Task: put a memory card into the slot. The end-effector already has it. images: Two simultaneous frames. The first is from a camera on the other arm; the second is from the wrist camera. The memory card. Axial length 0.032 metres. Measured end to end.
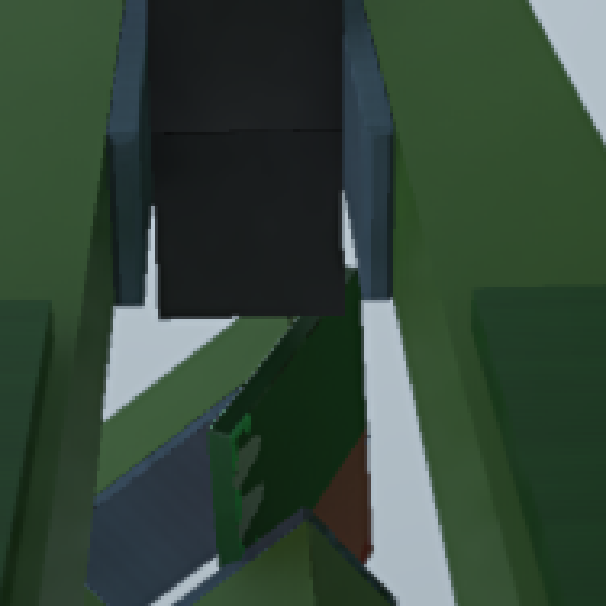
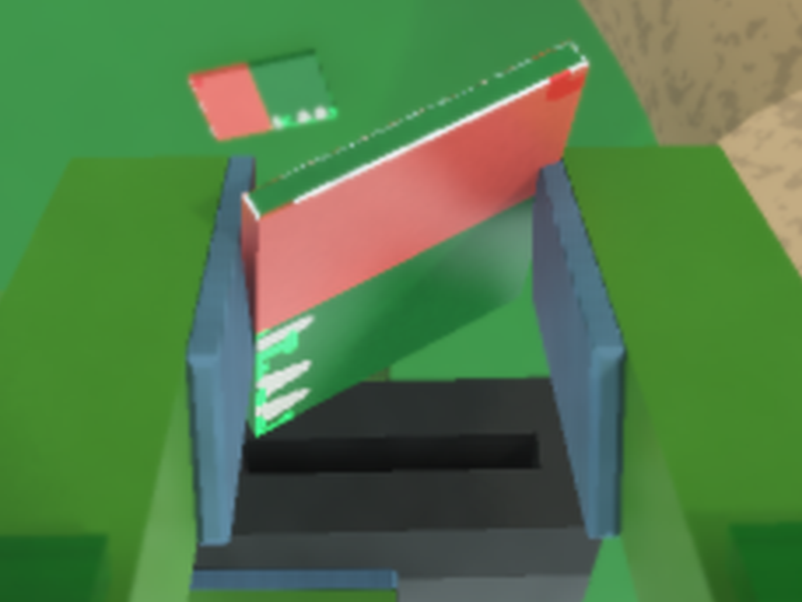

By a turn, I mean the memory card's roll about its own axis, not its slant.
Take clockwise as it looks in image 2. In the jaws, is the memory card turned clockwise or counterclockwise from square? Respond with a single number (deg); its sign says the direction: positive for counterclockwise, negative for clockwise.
30
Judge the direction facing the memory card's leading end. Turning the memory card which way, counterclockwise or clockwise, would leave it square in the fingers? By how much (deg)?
Counterclockwise, 30°
